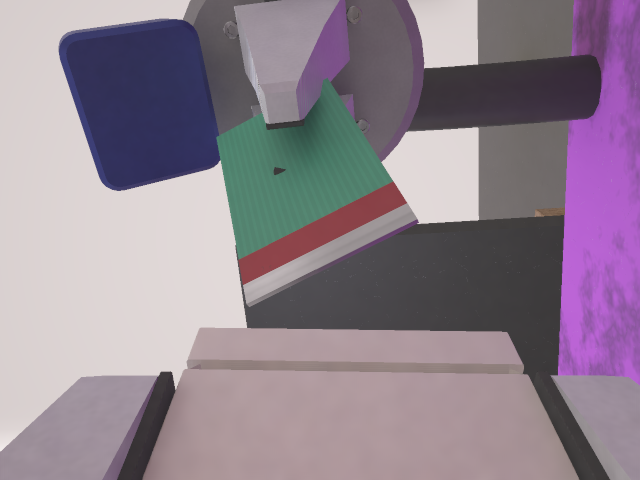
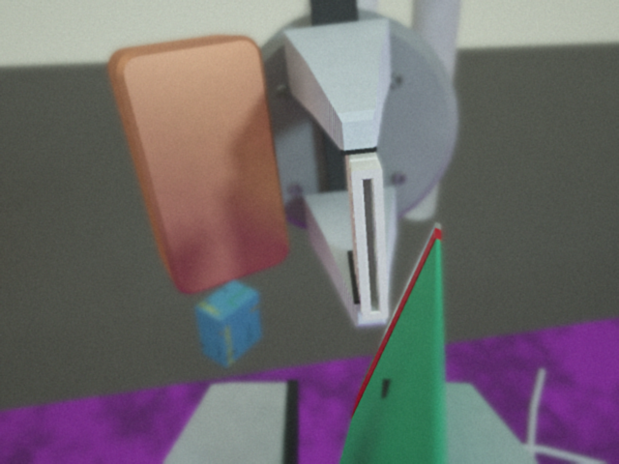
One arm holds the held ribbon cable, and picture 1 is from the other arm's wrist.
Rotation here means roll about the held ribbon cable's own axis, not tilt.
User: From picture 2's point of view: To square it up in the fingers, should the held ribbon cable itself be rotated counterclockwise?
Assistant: Yes

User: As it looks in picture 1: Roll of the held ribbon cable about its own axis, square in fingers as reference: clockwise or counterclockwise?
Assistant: Counterclockwise

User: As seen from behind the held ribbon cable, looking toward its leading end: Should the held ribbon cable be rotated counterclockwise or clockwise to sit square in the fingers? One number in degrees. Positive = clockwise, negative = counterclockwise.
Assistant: -20.5
